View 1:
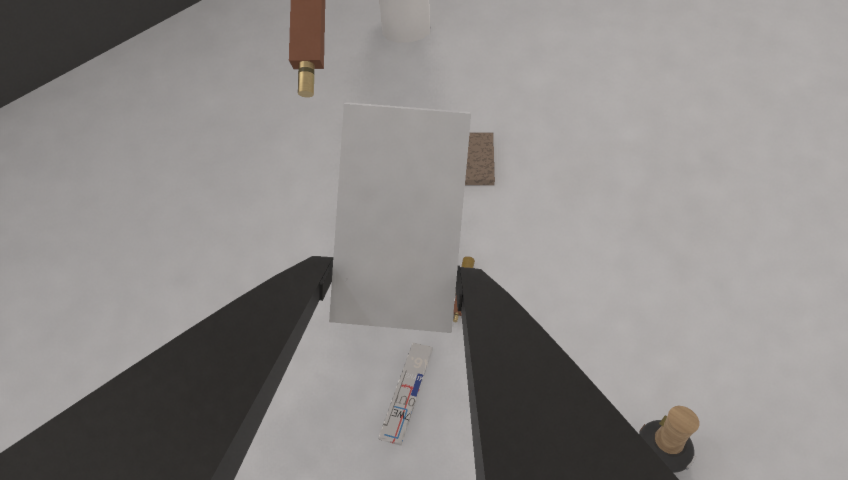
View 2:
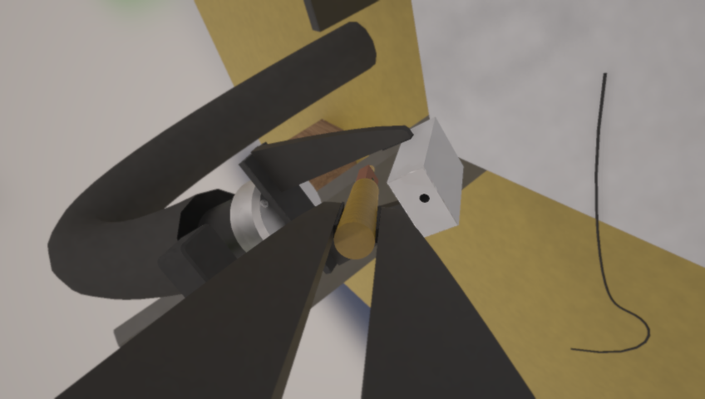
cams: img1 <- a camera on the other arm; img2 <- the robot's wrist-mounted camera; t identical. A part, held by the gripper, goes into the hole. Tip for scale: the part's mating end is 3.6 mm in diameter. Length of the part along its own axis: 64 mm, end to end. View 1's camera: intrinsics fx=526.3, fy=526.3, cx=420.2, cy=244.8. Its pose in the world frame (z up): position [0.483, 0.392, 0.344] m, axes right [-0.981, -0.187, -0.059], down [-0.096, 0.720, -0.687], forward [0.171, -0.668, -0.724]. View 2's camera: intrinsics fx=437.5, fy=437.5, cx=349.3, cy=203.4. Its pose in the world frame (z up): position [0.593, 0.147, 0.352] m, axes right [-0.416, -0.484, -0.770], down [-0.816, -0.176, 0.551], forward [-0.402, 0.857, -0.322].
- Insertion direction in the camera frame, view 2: [0.25, -0.53, 0.81]

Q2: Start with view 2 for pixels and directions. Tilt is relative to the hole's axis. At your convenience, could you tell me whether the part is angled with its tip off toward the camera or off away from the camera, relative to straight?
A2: Away
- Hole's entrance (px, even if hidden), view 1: [400, 113]

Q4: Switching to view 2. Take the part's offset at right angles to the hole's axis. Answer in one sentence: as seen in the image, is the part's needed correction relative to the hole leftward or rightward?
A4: Its needed correction is rightward.

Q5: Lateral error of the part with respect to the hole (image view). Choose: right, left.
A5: Left
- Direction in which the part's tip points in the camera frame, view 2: [0.11, -0.36, 0.93]
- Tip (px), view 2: [370, 169]
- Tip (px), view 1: [305, 94]
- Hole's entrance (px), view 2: [424, 198]
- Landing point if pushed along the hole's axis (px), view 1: [305, 96]
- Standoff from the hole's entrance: 0.6 mm
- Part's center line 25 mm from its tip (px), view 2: [365, 190]
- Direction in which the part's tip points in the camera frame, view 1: [0.01, 0.99, -0.14]

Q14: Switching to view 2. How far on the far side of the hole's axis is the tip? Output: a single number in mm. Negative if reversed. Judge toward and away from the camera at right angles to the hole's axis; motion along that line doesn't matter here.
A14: -5.3

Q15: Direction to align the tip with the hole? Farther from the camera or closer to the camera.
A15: Farther
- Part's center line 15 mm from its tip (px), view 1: [307, 32]
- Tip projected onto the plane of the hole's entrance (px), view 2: [370, 168]

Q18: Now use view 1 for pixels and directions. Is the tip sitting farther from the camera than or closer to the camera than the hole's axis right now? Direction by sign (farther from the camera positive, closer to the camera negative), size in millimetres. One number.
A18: -9.0

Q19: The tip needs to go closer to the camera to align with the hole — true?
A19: No

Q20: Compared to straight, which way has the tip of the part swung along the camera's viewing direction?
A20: Toward the camera

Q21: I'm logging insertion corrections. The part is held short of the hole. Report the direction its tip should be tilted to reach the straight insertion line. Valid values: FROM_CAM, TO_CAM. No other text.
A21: FROM_CAM

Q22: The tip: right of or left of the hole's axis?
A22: Left
